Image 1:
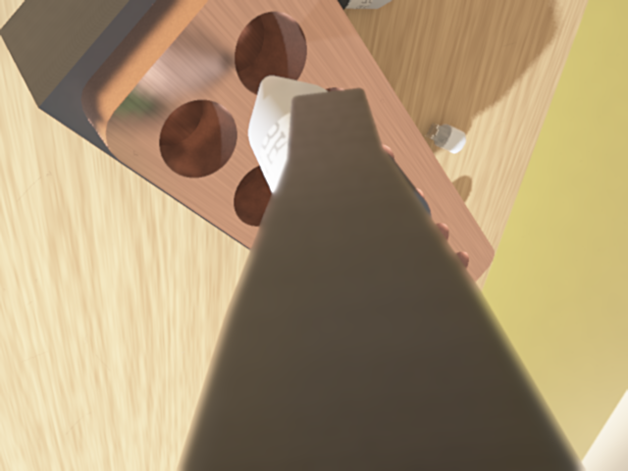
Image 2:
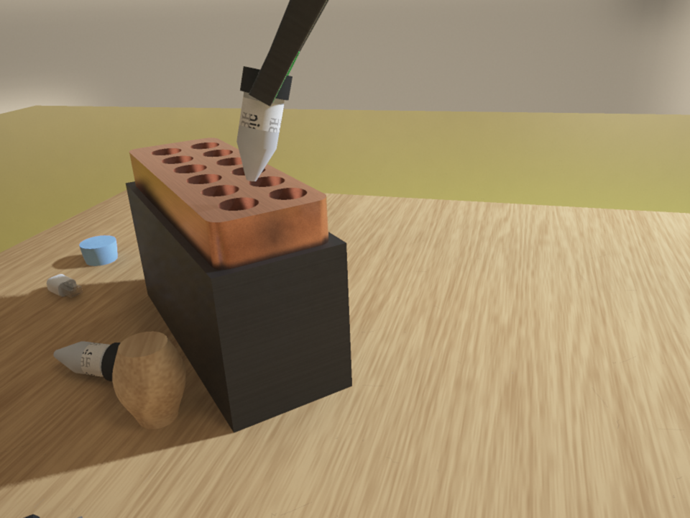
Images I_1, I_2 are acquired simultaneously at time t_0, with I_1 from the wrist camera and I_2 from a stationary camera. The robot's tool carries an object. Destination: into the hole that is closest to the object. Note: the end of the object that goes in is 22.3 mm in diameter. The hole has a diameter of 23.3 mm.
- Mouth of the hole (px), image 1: (272, 56)
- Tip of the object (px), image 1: (270, 85)
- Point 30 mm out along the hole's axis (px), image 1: (332, 86)
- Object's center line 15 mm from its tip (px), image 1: (288, 115)
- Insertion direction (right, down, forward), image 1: [-0.54, -0.49, 0.69]
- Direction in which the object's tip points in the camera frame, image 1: [-0.34, -0.68, 0.65]
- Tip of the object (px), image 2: (251, 180)
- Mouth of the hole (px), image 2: (238, 203)
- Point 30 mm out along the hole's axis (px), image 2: (232, 152)
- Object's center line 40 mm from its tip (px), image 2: (262, 108)
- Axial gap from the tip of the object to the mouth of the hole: 13.1 mm
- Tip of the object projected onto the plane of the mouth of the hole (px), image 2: (253, 202)
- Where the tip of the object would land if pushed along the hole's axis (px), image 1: (247, 72)

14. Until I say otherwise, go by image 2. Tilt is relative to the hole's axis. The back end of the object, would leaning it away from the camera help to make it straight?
No

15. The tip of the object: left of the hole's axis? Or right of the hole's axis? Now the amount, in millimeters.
Right, 8.5 mm

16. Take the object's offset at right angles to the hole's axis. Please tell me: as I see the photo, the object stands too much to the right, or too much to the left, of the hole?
Too much to the right

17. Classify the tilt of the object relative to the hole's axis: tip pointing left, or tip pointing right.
Left

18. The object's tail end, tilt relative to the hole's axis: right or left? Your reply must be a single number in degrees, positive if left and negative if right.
-15
